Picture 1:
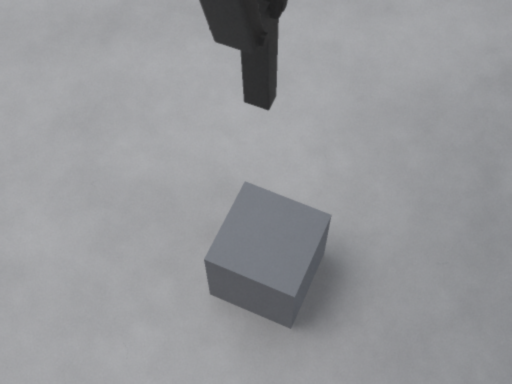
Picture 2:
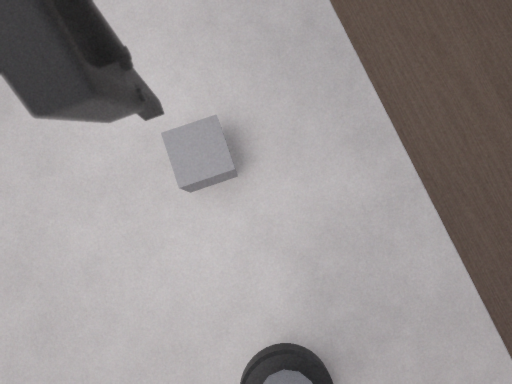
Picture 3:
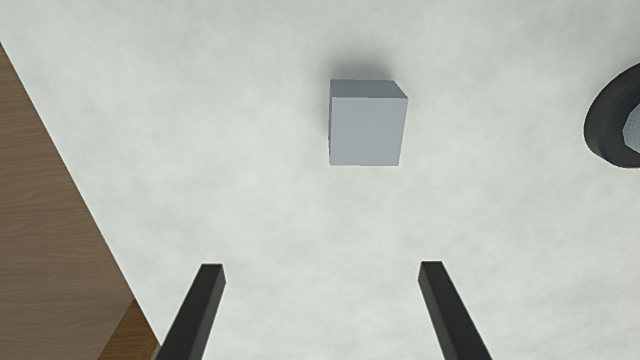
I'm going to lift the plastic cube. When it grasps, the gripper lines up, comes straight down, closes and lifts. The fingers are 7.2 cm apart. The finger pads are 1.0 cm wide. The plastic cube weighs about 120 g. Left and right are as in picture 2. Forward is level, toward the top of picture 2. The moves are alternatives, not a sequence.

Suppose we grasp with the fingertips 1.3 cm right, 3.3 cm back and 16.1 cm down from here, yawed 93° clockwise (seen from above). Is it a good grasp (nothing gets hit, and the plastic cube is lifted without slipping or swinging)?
Yes

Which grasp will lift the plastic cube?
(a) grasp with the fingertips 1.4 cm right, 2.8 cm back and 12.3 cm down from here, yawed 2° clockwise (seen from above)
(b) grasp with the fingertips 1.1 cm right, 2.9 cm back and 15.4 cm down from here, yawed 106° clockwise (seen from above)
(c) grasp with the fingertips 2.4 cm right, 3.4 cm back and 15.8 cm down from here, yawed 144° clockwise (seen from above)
(b)

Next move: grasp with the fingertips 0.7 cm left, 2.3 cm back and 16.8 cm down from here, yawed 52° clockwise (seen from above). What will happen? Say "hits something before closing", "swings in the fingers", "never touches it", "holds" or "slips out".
slips out

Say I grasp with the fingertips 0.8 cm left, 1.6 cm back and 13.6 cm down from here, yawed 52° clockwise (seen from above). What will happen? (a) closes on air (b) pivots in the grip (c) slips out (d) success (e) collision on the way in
c

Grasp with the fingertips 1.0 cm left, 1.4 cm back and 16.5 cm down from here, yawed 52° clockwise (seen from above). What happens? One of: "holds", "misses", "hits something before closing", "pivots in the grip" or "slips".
slips

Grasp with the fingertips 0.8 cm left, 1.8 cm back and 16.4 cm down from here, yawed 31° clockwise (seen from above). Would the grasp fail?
Yes.

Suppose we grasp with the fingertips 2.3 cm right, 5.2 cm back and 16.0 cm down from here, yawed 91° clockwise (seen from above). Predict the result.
It's held firmly, and lifts cleanly.

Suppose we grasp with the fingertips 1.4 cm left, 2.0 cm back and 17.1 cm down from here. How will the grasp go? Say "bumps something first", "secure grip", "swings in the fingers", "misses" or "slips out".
bumps something first

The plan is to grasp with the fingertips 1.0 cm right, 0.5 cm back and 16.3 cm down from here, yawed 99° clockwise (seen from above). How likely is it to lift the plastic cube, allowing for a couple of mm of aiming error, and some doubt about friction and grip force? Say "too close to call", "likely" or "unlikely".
too close to call
